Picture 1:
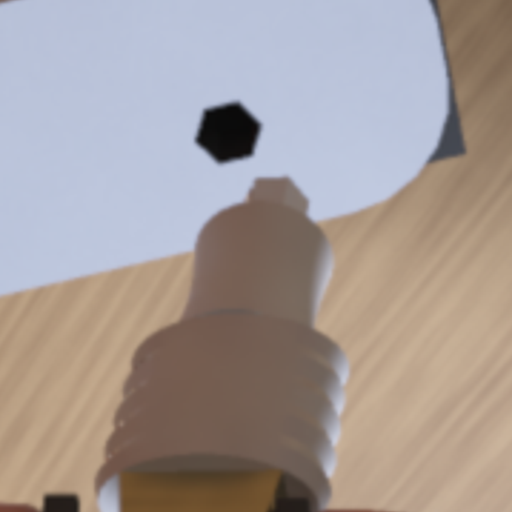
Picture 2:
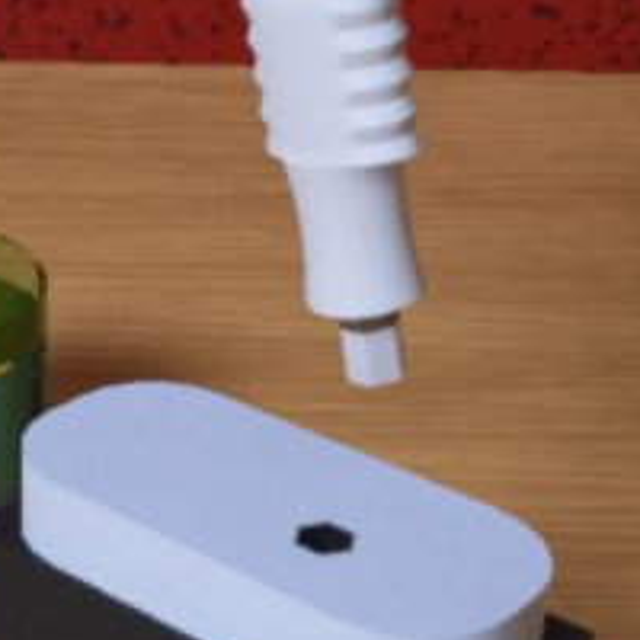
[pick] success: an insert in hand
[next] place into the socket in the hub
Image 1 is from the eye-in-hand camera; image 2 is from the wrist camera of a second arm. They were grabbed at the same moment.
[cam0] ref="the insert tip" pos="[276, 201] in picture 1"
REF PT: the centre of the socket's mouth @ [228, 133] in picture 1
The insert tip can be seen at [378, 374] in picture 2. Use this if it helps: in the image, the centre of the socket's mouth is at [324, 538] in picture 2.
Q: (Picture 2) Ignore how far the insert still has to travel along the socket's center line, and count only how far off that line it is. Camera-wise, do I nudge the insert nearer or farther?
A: farther
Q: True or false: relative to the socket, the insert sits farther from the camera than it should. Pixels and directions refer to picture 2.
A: False
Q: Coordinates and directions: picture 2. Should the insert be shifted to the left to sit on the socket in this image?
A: Yes
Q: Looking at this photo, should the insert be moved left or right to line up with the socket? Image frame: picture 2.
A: It should be moved left.
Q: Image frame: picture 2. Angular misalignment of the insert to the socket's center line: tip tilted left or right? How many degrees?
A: 13° right
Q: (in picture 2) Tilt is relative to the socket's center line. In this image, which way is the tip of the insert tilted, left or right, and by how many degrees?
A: Right, 13 degrees
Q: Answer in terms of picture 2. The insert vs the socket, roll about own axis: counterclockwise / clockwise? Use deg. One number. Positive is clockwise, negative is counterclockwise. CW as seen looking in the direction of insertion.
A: +6
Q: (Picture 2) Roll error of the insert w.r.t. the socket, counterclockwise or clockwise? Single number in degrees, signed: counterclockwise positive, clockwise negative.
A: -6
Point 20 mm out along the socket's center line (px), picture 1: [230, 220]
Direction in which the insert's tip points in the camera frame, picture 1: [0.16, -0.63, 0.76]
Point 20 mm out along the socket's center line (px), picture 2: [341, 355]
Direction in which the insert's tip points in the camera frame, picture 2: [0.19, 0.87, 0.46]
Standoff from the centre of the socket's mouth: 19 mm
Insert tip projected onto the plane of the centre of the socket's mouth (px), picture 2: [359, 552]
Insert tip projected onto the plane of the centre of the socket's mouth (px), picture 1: [268, 119]
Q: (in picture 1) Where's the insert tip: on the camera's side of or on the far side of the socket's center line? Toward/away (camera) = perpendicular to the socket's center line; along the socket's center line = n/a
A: Camera's side
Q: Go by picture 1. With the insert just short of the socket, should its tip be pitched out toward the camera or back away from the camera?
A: Back away from the camera
